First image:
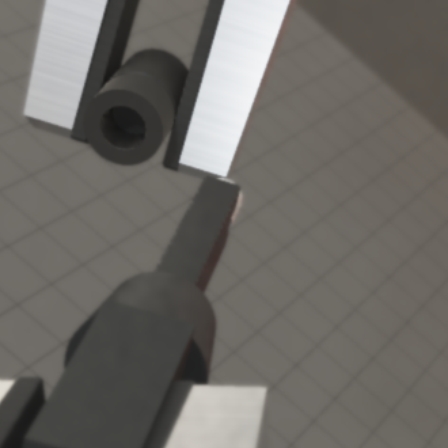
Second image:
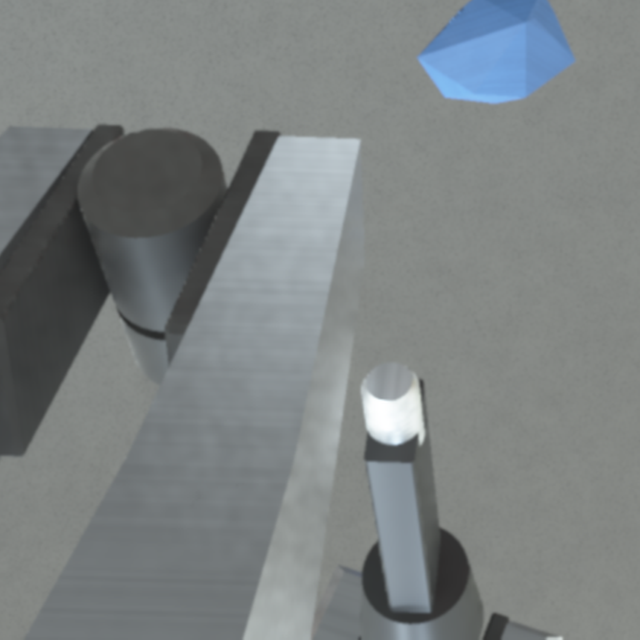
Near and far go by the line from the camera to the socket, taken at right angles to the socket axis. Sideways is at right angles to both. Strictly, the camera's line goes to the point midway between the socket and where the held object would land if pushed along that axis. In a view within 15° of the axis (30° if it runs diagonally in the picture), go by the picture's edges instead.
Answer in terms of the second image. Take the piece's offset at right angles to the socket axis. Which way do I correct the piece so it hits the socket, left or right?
left
